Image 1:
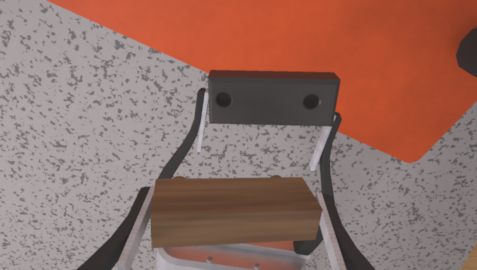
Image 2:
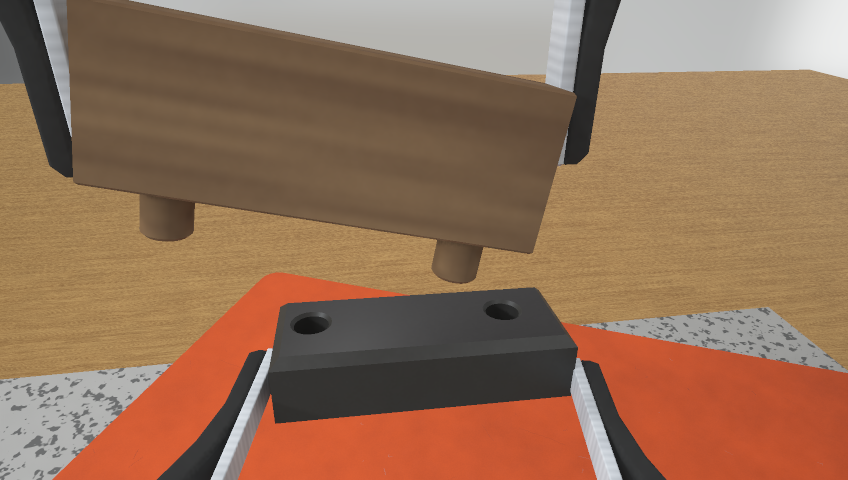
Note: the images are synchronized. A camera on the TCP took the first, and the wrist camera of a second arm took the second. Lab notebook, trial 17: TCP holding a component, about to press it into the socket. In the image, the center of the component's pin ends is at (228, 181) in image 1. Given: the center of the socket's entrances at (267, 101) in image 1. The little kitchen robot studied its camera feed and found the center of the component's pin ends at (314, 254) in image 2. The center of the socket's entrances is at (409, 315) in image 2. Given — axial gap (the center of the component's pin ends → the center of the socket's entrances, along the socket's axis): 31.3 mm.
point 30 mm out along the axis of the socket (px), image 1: (271, 126)
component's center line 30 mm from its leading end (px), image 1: (238, 224)
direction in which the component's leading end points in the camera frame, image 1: [-0.16, -0.42, 0.89]
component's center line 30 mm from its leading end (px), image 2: (339, 64)
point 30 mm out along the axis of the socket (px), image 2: (409, 197)
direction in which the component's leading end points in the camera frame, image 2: [-0.19, 0.92, 0.34]
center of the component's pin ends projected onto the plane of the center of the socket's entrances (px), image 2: (327, 406)
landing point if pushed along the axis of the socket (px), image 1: (231, 148)
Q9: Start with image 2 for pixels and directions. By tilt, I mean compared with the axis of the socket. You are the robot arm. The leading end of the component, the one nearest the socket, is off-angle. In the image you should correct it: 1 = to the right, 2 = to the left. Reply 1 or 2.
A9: 1
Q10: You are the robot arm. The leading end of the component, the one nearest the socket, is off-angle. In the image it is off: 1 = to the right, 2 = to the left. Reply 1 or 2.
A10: 2
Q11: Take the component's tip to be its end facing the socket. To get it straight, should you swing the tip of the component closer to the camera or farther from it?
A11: farther
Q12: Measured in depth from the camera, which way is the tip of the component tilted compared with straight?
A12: Toward the camera
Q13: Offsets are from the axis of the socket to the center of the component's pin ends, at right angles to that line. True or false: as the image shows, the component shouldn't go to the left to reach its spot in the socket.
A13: True
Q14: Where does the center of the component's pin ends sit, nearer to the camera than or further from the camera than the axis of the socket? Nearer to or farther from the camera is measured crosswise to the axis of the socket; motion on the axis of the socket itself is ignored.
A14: nearer
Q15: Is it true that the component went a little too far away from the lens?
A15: No
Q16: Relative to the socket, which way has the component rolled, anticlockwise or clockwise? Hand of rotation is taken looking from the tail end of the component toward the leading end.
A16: clockwise
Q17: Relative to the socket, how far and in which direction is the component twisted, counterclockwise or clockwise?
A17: It's twisted 4.6° clockwise.
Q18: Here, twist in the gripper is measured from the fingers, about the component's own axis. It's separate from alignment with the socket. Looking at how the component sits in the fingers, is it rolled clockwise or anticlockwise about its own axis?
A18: clockwise
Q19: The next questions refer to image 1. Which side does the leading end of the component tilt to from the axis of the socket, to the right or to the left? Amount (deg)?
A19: left, 10.7 deg
